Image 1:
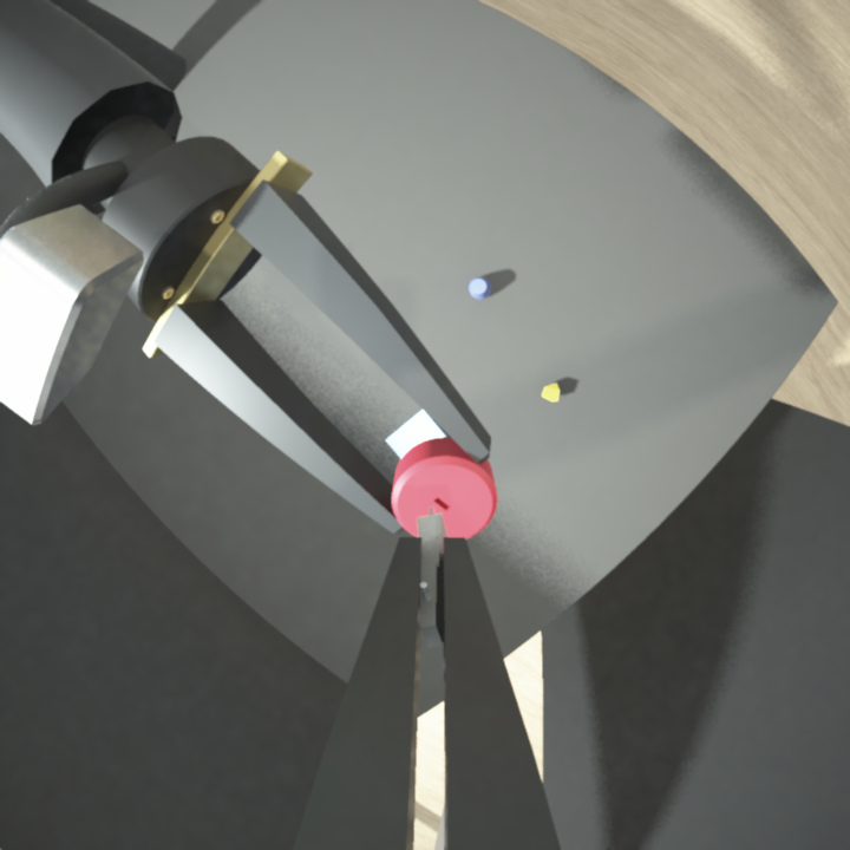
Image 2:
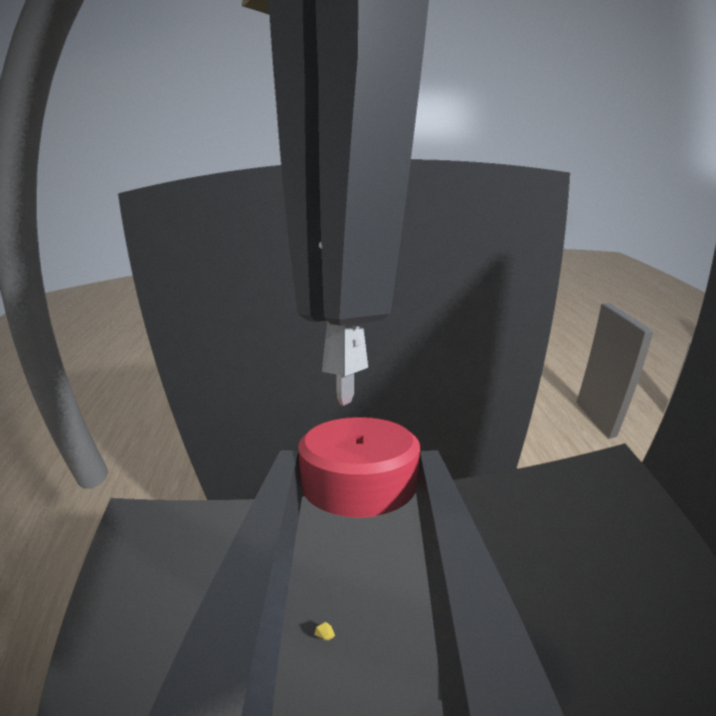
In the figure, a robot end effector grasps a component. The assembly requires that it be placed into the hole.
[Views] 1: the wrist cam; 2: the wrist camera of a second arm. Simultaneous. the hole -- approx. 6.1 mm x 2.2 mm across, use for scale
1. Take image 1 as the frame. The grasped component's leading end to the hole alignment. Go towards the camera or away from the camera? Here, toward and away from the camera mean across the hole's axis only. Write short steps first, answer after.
Image 1: tip at [433, 510], hole at [441, 504]
Image 2: tip at [345, 403], hole at [359, 439]
Let g be the gap along the axis, d the offset away from image 1's camera, and s the offset to the right in image 1
s ≈ -2.7 mm
In image 1 it looks 1.8 mm out along the axis: 0.57 g + 0.82 d + 0.01 s = 1.8
In image 2 it looks 9.6 mm out along the axis: 0.9 g + 0.3 d + 0.31 s = 9.6
Solving: g = 14.1 mm, d = -7.6 mm
=> away
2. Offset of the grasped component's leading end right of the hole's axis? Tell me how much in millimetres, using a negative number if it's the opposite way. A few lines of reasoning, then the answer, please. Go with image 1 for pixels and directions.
Tip at [433, 510], hole at [441, 504]
Gap along the axis ≈ 14.1 mm
Pushed straight in, it lands at [433, 485]
Its miss has a component of 8.2 px left
Scale that way ≈ 3.01 px/mm
Offset = 8.2 / 3.01 = 2.7 mm
=> -2.7
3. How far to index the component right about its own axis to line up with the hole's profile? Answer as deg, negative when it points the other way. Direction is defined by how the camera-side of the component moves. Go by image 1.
-33
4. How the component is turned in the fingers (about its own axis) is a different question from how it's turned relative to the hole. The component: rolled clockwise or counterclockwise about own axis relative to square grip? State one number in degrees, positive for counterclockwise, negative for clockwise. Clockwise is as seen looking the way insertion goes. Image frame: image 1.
+12
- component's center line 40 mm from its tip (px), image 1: [432, 609]
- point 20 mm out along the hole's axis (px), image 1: [442, 541]
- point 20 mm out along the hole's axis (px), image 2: [359, 374]
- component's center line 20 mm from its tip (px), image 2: [345, 328]
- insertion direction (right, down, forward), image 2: [0.00, 0.97, 0.23]
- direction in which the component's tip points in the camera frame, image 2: [0.00, 0.97, 0.22]
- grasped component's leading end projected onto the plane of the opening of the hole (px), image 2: [346, 450]
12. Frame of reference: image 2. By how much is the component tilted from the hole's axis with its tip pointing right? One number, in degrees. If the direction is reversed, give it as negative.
0
